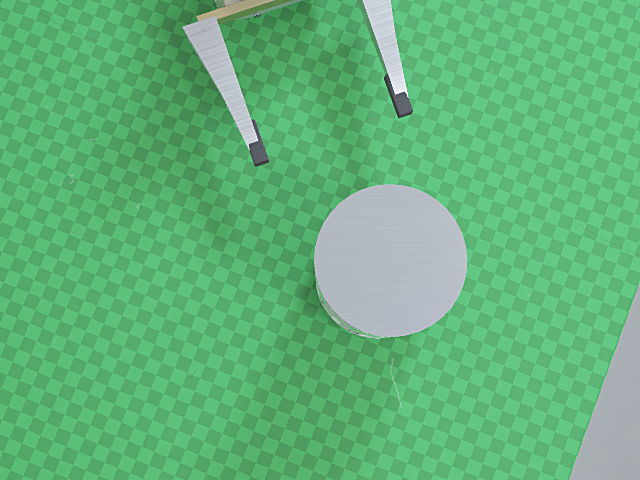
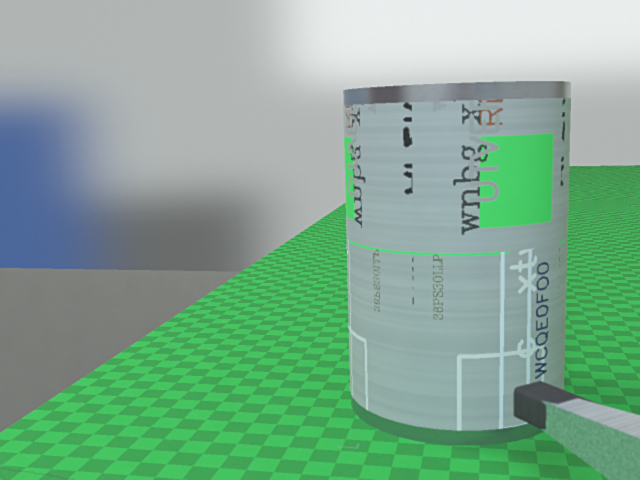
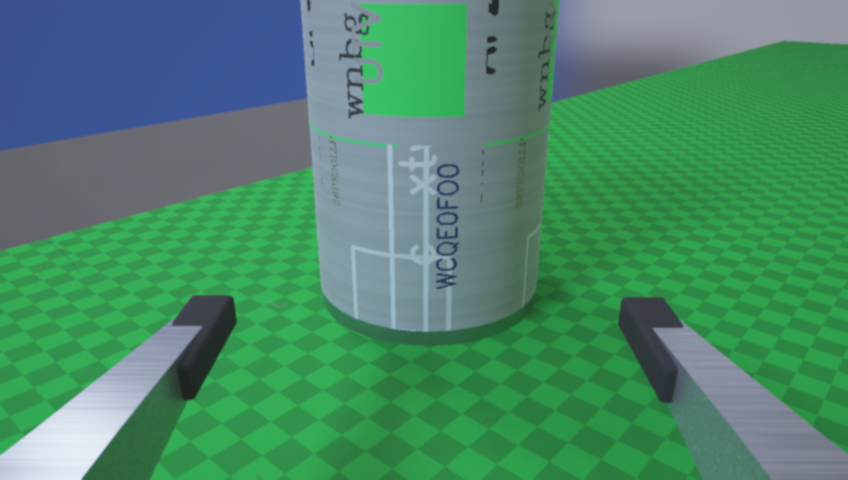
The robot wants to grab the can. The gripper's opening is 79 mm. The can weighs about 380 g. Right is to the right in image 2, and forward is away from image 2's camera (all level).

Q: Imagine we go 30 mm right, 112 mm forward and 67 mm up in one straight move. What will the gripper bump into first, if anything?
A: The can
